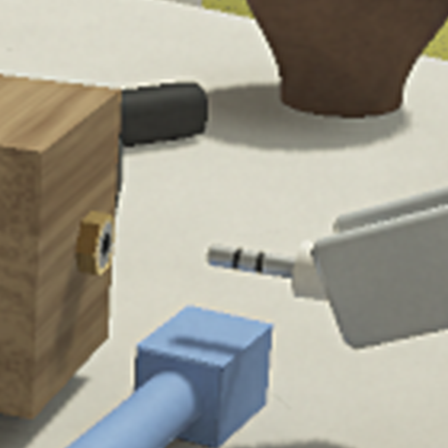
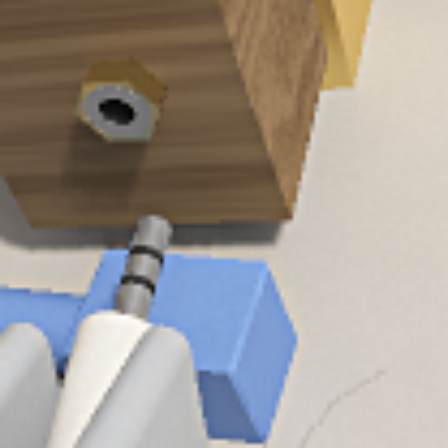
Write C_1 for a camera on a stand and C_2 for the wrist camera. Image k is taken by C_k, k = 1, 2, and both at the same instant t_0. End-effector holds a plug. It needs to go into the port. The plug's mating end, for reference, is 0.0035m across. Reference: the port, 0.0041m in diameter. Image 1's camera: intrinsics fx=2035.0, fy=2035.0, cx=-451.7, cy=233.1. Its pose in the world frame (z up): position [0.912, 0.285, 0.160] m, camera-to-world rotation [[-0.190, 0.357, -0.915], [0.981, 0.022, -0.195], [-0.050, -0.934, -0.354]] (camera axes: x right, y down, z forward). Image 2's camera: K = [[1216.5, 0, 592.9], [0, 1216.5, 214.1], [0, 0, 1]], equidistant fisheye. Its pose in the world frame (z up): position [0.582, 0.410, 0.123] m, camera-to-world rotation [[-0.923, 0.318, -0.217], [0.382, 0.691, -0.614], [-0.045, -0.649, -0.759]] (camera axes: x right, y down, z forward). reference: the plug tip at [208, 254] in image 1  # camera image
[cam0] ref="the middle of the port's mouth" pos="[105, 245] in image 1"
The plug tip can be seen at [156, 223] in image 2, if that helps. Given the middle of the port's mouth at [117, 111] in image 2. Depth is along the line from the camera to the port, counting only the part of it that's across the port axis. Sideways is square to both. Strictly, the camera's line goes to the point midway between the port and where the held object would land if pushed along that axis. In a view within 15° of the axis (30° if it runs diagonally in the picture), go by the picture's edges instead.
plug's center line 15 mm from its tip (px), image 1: [306, 270]
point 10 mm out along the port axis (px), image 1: [167, 255]
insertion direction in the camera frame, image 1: [-0.83, -0.16, 0.53]
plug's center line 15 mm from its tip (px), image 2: [120, 349]
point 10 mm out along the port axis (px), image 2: [92, 181]
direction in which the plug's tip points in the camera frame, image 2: [0.00, -0.76, 0.65]
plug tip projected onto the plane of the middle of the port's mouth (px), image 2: [187, 120]
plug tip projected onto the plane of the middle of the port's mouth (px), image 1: [120, 240]
